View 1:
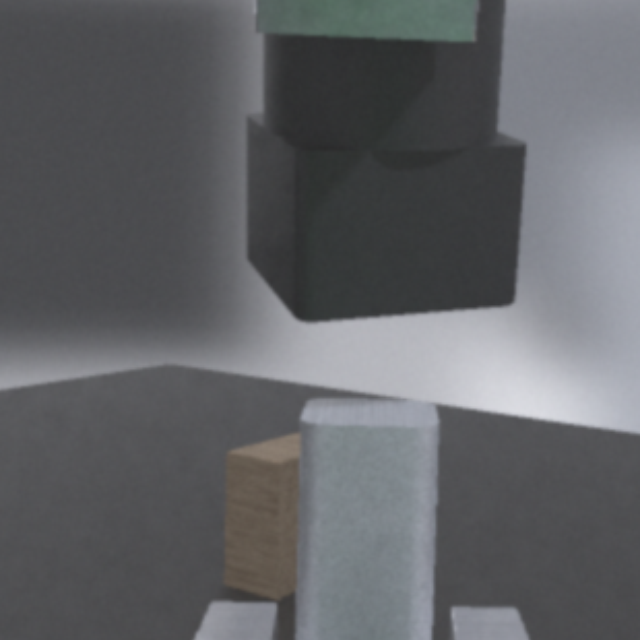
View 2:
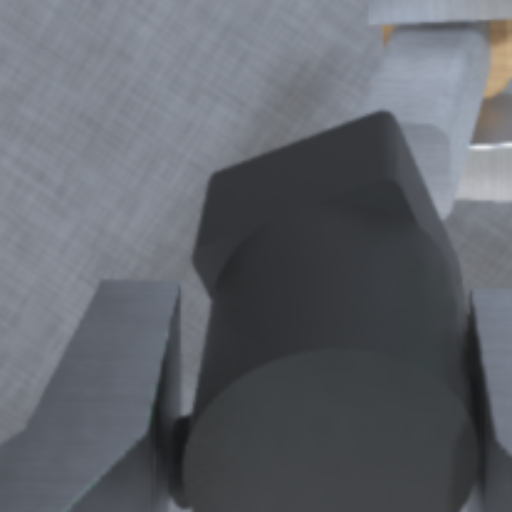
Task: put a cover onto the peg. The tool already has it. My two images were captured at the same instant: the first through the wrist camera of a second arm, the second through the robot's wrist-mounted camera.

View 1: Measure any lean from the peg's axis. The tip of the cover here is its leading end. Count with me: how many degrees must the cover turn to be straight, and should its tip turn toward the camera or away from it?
13 degrees, toward the camera.
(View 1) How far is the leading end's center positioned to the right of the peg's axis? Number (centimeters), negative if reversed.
0.00
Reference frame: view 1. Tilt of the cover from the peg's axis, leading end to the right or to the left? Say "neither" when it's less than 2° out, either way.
neither
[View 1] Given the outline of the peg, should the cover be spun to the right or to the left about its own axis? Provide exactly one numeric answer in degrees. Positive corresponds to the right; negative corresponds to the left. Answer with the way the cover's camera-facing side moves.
-20
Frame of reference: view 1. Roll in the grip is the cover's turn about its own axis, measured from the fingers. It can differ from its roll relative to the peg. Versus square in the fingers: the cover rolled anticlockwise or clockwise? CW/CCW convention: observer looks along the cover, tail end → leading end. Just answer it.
anticlockwise
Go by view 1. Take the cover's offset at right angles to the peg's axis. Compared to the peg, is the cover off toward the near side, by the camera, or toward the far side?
Toward the far side, 4.3 mm.
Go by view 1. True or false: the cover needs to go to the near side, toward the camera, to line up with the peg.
True
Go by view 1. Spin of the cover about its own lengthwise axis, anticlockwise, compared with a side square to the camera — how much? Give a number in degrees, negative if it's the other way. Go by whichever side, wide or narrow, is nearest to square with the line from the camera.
20
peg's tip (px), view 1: (370, 411)
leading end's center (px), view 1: (374, 281)
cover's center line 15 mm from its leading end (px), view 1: (379, 123)
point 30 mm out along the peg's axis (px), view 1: (379, 81)
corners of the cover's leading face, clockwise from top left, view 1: (243, 258), (434, 246), (521, 306), (297, 325)
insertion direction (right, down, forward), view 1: [-0.03, 1.00, 0.09]
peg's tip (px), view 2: (396, 171)
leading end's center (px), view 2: (335, 223)
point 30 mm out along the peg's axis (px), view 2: (335, 333)
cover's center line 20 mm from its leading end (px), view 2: (333, 340)
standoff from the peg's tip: 1.17 cm
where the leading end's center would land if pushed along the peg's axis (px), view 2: (359, 169)
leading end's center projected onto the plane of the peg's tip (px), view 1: (371, 402)
